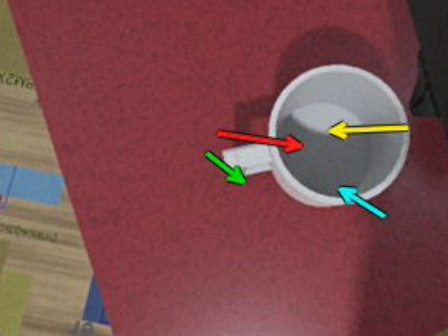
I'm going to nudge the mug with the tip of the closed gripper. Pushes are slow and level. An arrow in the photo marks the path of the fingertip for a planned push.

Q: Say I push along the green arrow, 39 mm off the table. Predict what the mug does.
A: It slides, and turns counterclockwise by about 20° (seen from above).

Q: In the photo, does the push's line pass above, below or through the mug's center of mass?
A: Below it

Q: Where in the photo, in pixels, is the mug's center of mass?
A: (319, 146)

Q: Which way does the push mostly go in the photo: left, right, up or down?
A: right

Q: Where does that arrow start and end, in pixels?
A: From (208, 154) to (242, 180)
